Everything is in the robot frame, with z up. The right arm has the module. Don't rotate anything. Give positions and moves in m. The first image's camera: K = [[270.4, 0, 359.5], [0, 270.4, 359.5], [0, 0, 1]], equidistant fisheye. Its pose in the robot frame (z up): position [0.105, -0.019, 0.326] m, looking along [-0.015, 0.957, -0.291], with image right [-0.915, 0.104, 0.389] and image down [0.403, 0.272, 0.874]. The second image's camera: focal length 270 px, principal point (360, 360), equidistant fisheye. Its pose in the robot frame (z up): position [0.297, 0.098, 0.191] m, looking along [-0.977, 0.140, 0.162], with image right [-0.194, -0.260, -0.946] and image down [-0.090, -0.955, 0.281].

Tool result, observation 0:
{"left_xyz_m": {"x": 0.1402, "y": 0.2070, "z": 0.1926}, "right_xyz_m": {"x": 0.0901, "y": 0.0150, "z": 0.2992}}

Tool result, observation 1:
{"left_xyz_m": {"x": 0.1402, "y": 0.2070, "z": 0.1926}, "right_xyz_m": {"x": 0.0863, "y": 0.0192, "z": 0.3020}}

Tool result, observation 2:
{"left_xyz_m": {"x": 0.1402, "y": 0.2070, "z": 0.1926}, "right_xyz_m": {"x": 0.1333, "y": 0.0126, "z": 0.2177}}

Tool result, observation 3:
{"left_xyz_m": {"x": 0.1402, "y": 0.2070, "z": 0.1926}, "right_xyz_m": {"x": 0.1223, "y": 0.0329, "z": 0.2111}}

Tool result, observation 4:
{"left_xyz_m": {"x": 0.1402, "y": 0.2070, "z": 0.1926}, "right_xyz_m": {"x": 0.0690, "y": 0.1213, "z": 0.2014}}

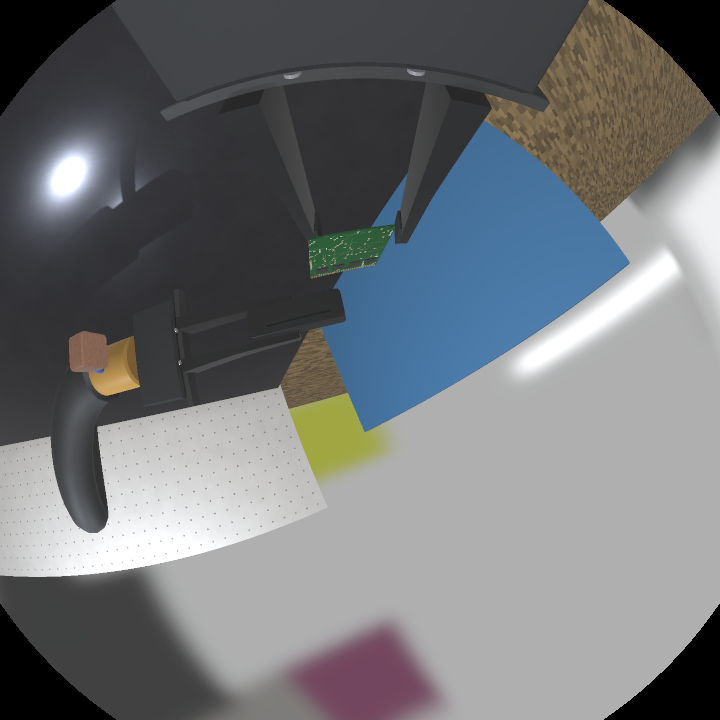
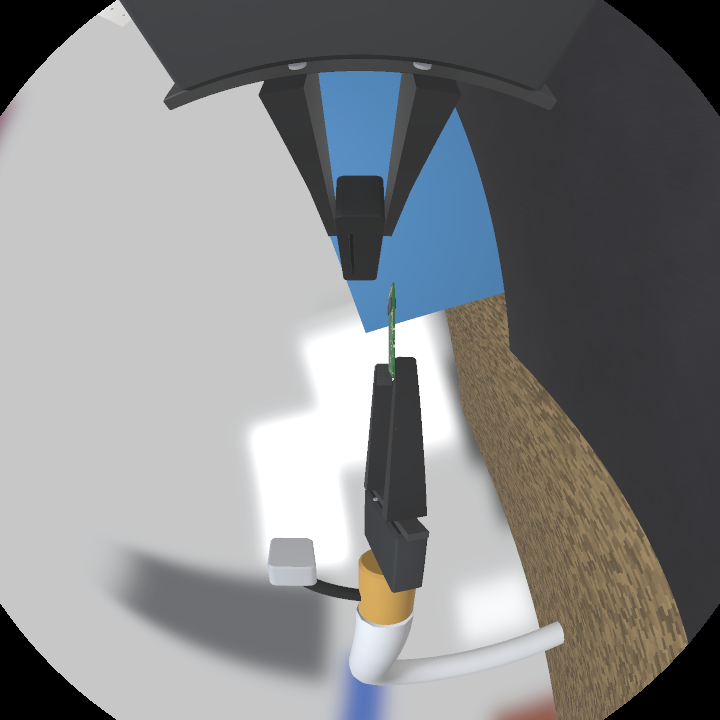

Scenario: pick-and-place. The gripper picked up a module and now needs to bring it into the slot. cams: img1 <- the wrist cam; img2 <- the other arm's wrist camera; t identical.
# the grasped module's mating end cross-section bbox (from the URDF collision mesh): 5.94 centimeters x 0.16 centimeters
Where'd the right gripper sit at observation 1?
{"x": 0.0863, "y": 0.0192, "z": 0.3020}

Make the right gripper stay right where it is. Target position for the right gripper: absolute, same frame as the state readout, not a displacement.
{"x": 0.0690, "y": 0.1213, "z": 0.2014}
